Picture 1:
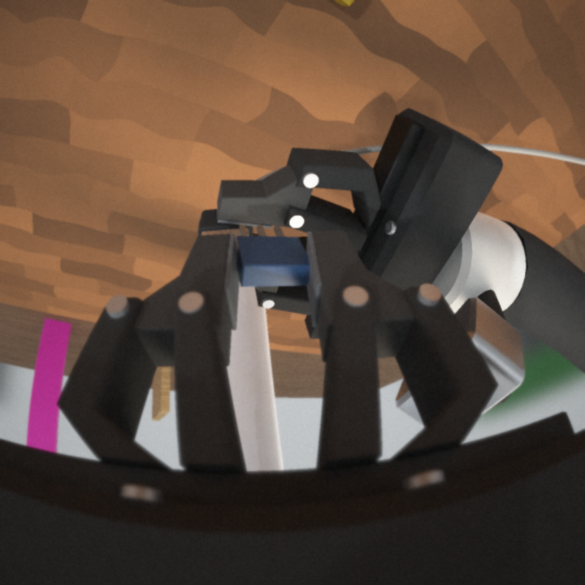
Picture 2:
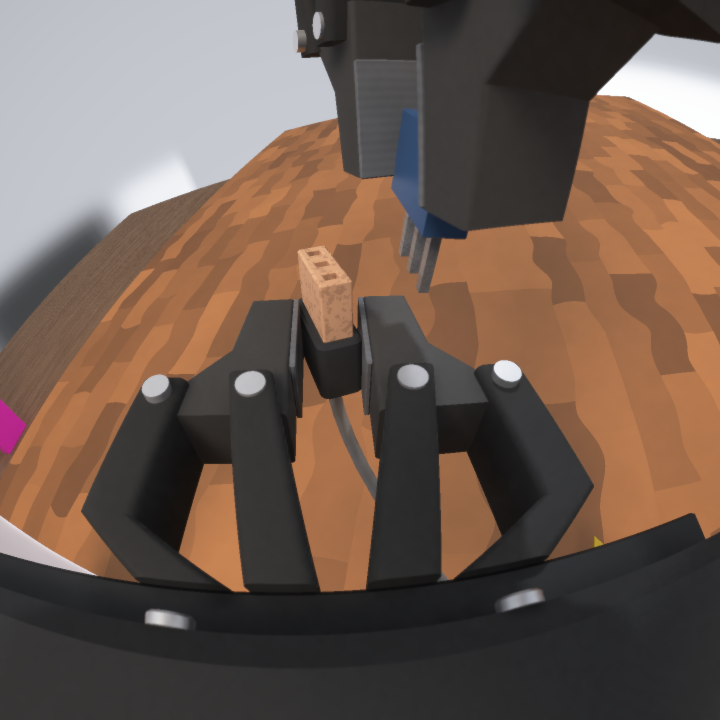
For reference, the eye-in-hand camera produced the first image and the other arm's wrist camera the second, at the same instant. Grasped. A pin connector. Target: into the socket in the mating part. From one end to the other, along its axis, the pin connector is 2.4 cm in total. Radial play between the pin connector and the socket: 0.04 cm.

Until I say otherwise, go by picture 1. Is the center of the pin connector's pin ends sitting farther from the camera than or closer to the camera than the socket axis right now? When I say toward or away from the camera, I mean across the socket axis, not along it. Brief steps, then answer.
Picture 1: tip at [259, 227], socket at [224, 256]
Picture 2: tip at [412, 270], socket at [322, 263]
Let g be the gap along the axis, d the offset away from picture 1's camera, and s the offset to the right in picture 1
s ≈ 10.5 mm
In picture 1 it looks -9.2 mm out along the axis: 0.62 g + 0.78 d - 0.06 s = -9.2
In picture 2 it looks -2.0 mm out along the axis: 0.9 g - 0.07 d - 0.42 s = -2.0
Solving: g = 1.7 mm, d = -12.4 mm
=> closer

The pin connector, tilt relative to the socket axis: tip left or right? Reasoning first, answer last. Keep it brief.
Tip at [259, 227]
20 mm back along its center line: [273, 267]
If it were straight, that would be at [262, 273]
The difference has a component of 10.8 px right
At about 4.18 px/mm, that's 10.8 / 4.18 = 2.6 mm
Its tail end leans asin(2.6 / 20) = 7° that way, so its tip points left
=> left

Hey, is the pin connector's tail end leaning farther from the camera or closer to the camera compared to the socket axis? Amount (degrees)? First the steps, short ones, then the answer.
Tip at [259, 227]
20 mm back along its center line: [273, 267]
If it were straight, that would be at [262, 273]
The difference has a component of 5.2 px closer to the camera
At about 3.19 px/mm, that's 5.2 / 3.19 = 1.6 mm
Its tail end leans asin(1.6 / 20) = 5° that way, so its tip points farther from the camera
=> 5 degrees closer

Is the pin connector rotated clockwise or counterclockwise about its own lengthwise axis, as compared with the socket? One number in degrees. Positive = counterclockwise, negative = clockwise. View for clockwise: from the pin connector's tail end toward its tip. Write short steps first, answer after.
Across its tip, its midline runs from [239, 226] to [279, 227]
Matched to the socket, that would run from [239, 230] to [279, 224]
So it's rolled about 10° clockwise
=> -10

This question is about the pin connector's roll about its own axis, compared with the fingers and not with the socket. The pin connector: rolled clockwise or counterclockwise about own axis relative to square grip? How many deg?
10 degrees clockwise
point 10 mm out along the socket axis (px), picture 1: [222, 278]
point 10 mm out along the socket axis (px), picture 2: [318, 208]
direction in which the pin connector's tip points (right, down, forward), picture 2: [-0.10, 0.70, 0.71]
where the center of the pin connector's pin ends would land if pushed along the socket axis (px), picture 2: [411, 281]
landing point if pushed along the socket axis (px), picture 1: [259, 223]
